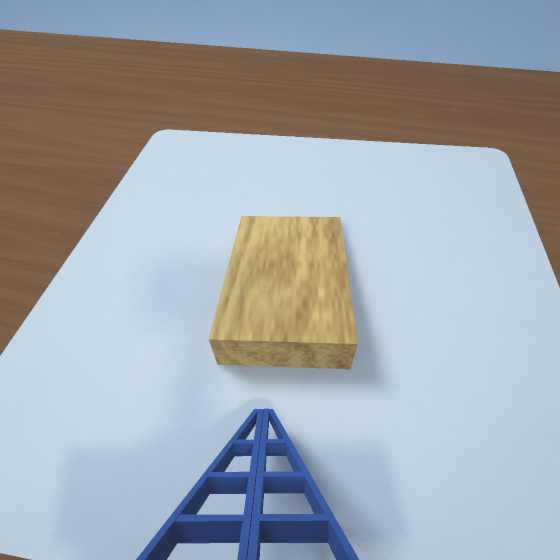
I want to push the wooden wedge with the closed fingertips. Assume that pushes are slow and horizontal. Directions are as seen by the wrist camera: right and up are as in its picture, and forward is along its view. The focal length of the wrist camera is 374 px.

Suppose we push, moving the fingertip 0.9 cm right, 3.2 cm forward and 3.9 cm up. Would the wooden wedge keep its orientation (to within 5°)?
Yes

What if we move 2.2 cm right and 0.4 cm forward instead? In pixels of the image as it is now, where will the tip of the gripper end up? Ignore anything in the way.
(322, 410)
